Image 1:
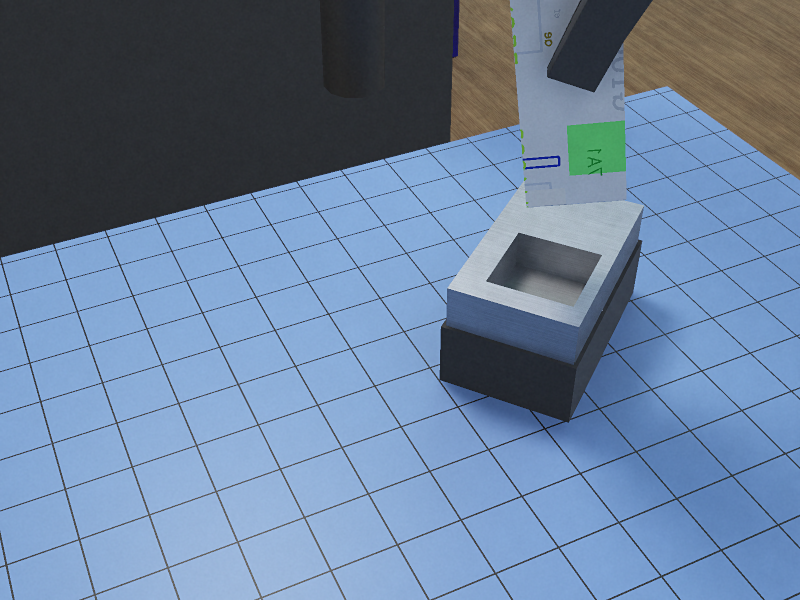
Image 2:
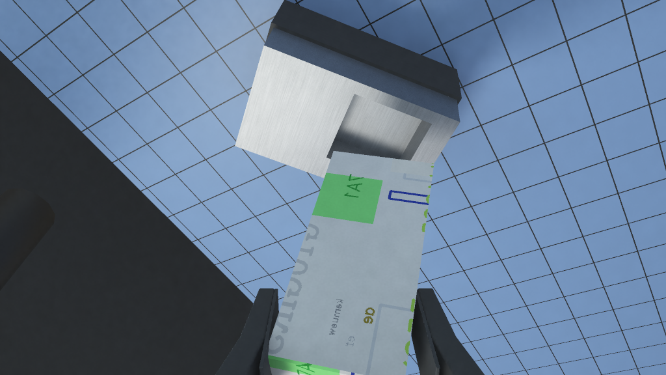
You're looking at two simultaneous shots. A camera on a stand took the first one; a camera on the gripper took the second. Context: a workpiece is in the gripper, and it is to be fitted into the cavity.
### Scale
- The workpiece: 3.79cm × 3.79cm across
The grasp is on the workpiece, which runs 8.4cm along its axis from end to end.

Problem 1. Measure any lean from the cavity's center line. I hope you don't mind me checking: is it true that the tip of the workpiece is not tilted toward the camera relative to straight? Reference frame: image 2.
No
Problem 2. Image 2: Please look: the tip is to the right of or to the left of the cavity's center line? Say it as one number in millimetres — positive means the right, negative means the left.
4
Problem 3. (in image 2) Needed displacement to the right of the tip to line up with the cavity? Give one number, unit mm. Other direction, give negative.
-4
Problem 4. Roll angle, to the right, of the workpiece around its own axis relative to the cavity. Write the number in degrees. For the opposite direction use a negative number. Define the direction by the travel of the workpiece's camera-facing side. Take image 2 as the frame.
-21.0
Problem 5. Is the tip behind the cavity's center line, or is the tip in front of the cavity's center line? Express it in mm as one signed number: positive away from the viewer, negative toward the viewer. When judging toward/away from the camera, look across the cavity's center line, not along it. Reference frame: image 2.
-8
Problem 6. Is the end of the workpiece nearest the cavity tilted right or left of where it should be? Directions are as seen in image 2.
right
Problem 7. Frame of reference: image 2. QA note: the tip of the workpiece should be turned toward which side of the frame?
Left
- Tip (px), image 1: (573, 182)
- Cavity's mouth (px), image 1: (544, 268)
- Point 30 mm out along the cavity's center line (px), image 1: (550, 210)
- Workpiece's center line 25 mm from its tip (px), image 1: (570, 124)
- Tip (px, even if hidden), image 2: (381, 190)
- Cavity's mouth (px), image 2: (377, 141)
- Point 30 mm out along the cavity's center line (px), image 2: (373, 179)
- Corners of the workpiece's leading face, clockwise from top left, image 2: (335, 151), (432, 163), (423, 226), (338, 213)
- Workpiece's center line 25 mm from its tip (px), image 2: (370, 239)
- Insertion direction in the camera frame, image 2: [0.12, -0.62, 0.77]
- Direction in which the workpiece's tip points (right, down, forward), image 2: [0.23, -0.72, 0.66]
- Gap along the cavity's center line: 47 mm
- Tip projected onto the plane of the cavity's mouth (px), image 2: (385, 128)
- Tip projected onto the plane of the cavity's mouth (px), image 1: (562, 274)
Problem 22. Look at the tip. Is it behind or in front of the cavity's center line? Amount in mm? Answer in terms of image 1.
In front, 3 mm
